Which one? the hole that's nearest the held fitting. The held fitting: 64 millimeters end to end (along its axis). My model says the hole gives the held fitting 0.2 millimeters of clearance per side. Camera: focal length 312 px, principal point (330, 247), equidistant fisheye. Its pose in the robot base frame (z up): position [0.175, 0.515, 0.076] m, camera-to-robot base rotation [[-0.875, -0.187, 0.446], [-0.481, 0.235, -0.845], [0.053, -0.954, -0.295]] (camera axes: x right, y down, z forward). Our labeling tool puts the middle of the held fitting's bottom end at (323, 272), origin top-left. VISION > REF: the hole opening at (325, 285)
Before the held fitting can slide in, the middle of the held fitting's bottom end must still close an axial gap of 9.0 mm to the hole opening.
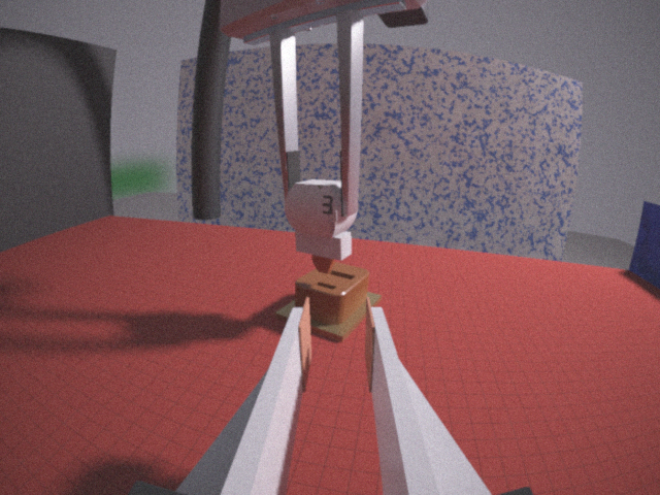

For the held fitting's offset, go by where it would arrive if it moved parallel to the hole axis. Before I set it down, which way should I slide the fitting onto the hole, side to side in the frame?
Right
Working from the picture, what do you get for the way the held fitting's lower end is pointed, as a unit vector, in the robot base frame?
[-0.05, -0.08, -1.00]
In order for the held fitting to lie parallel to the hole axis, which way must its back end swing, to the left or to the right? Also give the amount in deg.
5 degrees right
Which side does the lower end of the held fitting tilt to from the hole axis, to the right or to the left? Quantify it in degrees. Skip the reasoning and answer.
5 degrees right
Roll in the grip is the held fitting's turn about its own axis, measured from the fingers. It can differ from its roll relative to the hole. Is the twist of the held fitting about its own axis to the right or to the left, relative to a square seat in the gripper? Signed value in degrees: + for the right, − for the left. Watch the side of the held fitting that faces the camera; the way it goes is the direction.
0
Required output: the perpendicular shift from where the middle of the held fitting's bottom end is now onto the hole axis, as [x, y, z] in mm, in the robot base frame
[-2.9, 1.7, 0.0]
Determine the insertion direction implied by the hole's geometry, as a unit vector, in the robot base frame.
[0.00, 0.00, -1.00]
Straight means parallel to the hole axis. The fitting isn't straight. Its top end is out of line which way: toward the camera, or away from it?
toward
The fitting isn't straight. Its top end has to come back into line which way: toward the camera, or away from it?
away
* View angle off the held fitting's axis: 66 degrees
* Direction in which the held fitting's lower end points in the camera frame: [0.03, 0.94, 0.34]
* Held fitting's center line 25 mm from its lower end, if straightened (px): (325, 238)
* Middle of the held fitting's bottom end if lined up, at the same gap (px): (326, 273)
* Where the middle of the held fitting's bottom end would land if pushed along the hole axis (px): (323, 283)
